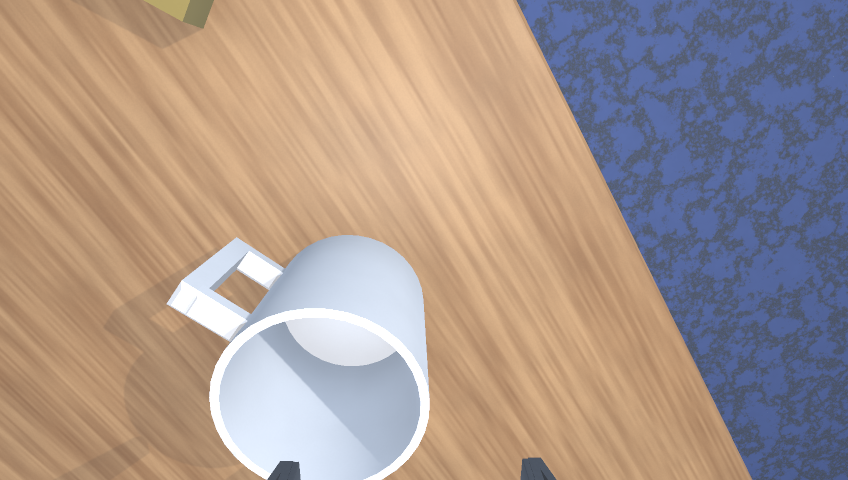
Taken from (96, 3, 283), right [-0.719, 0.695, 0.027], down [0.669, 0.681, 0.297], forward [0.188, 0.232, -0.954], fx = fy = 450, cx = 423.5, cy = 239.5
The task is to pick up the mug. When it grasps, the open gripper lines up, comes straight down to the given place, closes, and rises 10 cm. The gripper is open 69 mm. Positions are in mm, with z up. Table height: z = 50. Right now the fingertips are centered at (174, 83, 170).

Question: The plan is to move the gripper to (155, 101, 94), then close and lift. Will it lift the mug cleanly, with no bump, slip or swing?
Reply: Yes.

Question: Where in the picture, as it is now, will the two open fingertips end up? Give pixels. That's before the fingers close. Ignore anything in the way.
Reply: (393, 345) and (538, 343)

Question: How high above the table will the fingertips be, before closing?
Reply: 44 mm
